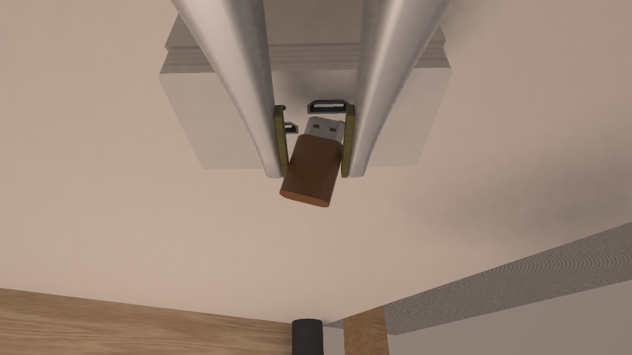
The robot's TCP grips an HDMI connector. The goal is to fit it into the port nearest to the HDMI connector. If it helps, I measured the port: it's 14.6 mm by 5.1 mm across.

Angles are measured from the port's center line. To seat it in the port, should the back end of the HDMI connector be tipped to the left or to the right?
right
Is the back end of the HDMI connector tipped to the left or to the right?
left
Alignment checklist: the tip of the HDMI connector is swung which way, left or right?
right
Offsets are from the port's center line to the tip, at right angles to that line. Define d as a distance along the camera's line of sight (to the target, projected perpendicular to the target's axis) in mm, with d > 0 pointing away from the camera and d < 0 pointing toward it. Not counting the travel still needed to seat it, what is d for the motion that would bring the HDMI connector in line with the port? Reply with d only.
-1
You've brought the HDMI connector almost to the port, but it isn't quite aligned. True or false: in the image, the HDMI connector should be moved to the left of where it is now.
False
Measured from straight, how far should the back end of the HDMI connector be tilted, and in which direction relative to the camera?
11°, toward the camera
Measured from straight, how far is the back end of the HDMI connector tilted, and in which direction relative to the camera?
11°, away from the camera
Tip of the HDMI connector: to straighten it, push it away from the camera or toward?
Away
